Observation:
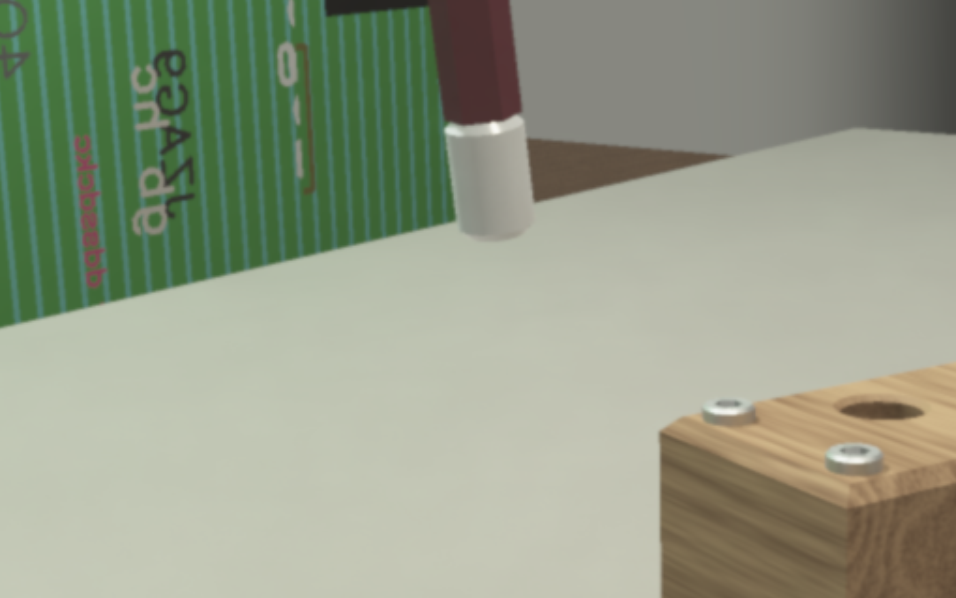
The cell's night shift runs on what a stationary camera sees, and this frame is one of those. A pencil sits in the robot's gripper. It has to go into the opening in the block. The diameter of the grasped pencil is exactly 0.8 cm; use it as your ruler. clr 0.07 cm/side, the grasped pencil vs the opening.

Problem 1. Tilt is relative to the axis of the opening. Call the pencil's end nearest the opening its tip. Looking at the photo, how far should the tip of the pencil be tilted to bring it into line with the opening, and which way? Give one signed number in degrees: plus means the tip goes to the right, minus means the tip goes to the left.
-4°
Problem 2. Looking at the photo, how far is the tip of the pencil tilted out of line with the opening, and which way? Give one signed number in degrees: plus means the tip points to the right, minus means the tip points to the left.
4°
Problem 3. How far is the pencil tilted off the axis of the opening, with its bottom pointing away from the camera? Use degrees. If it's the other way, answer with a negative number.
6
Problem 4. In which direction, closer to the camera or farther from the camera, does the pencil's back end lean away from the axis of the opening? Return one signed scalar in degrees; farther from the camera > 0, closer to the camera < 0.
-6
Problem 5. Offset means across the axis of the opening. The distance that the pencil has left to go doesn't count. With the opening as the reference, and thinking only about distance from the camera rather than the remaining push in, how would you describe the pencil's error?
Closer to the camera than the target
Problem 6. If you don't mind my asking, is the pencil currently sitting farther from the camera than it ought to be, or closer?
closer
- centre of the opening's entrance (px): (882, 406)
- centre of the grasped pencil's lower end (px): (497, 233)
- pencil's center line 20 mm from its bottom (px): (473, 41)
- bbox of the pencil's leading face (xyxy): [469, 224, 526, 242]
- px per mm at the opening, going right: 9.0
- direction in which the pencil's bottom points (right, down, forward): [0.11, 0.93, 0.34]
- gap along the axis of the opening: 22.7 mm
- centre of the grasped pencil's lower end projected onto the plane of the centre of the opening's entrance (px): (504, 443)
